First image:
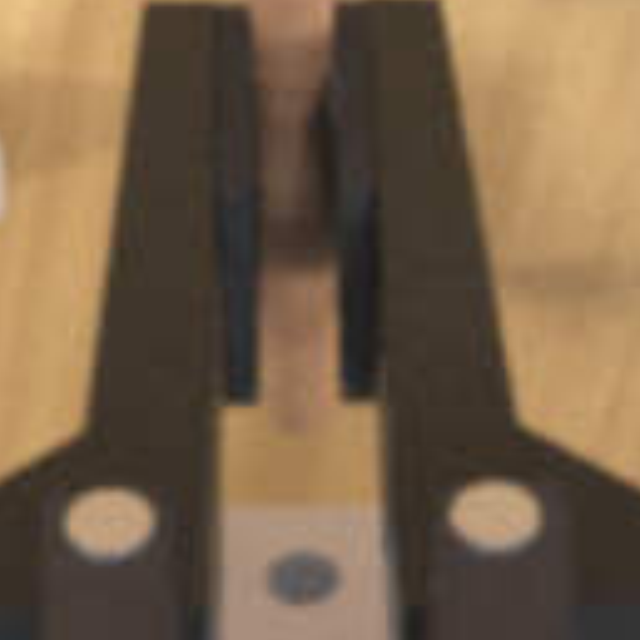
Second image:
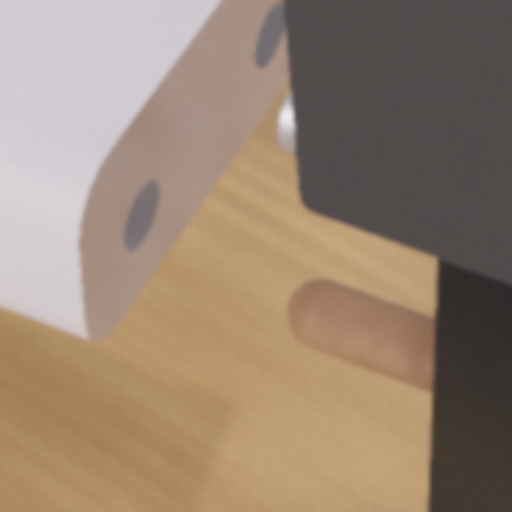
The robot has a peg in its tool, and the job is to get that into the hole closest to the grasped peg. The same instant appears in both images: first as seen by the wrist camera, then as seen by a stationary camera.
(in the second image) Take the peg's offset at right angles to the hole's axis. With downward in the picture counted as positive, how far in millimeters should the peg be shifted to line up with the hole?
-2 mm

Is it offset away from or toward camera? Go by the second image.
Away
